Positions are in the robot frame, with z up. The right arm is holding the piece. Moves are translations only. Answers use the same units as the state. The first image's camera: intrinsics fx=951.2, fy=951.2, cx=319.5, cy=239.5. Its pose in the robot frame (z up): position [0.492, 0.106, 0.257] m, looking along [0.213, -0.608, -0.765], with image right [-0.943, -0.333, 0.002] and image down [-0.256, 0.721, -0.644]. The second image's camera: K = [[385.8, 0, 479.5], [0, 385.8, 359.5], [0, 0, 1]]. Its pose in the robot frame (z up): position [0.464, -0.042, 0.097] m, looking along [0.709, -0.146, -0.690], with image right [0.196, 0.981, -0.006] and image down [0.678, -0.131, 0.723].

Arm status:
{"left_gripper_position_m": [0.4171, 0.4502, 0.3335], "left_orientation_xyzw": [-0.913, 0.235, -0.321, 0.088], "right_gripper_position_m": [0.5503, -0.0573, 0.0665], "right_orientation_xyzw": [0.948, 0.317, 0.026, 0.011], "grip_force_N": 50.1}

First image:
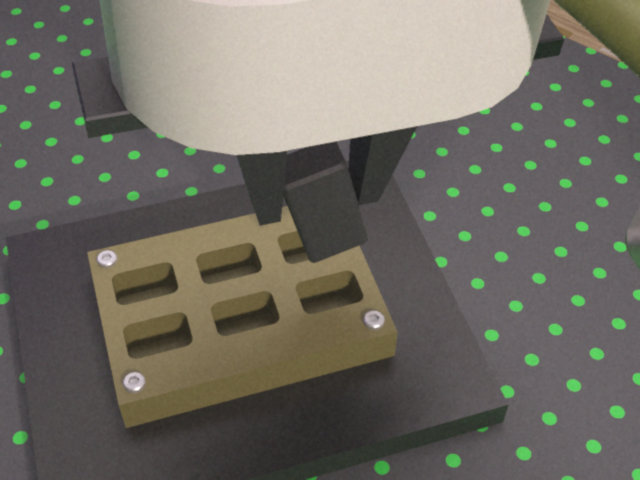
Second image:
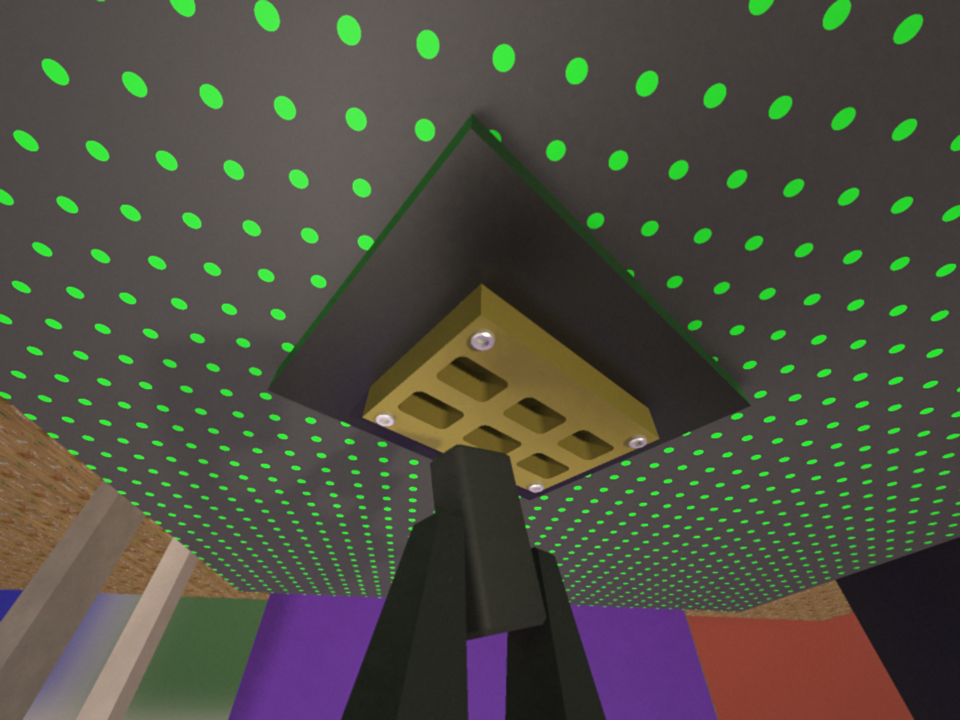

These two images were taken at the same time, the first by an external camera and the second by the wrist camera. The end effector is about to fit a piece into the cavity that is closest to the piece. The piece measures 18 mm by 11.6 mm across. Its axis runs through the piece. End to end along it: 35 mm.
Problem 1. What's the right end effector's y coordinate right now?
-0.0573

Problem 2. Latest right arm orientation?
[0.948, 0.317, 0.026, 0.011]

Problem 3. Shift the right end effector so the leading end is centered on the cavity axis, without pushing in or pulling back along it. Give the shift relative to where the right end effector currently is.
[0.0013, -0.0001, 0.0000]
